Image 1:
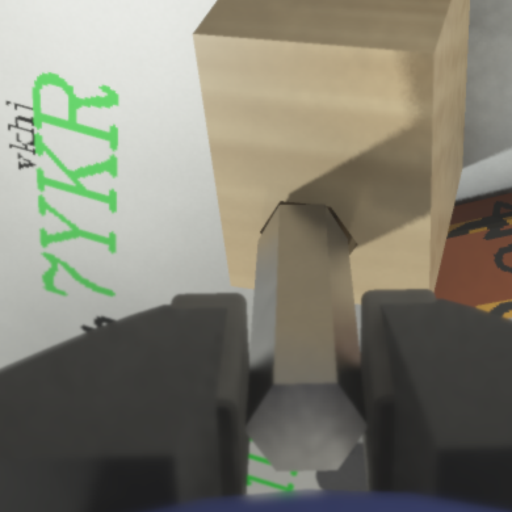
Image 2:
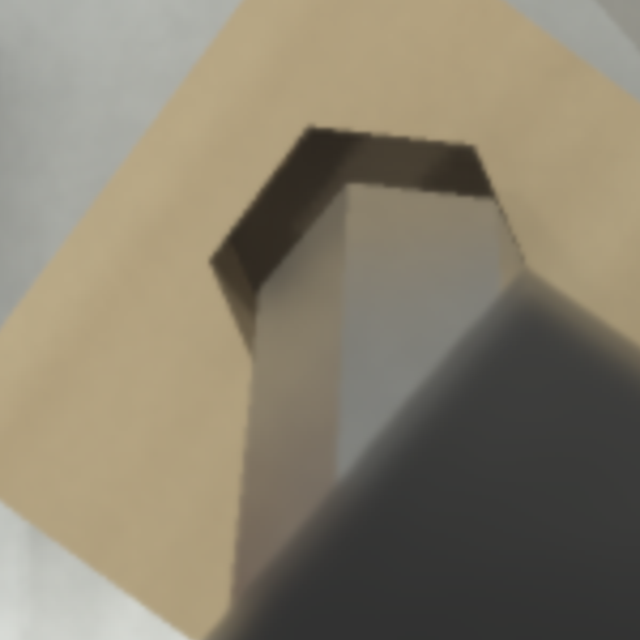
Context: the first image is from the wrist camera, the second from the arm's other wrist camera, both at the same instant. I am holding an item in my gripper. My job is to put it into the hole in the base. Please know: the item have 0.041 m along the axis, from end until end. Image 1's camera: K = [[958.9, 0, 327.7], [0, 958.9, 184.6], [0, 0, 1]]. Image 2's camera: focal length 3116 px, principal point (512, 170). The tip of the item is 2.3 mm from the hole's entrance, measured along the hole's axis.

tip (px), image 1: (302, 239)
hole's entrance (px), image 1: (308, 238)
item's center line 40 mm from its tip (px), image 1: (306, 423)
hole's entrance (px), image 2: (374, 279)
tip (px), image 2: (405, 305)
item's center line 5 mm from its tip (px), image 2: (405, 360)
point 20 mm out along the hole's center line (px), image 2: (358, 325)
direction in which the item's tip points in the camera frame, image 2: [-0.03, -0.41, 0.91]
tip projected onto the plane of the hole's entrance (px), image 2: (406, 300)
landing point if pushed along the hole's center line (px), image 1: (307, 229)
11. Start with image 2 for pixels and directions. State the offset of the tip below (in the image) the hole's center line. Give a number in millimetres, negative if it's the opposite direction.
0.9
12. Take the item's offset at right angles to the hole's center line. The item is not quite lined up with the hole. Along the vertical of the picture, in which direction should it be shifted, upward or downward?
Upward
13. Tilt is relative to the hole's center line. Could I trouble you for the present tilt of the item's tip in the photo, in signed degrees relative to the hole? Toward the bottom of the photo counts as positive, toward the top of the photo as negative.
-21°
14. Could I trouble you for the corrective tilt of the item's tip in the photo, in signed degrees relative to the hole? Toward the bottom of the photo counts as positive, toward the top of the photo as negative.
+21°
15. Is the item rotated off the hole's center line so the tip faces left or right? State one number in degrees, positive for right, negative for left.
-1
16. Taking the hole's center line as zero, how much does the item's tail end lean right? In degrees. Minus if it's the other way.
1
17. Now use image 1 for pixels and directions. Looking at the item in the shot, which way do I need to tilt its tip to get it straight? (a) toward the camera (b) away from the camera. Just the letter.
a
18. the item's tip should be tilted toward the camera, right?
yes
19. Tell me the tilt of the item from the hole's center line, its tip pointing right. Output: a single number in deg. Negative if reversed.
-11
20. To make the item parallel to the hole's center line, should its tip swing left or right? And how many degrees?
right, 11 degrees
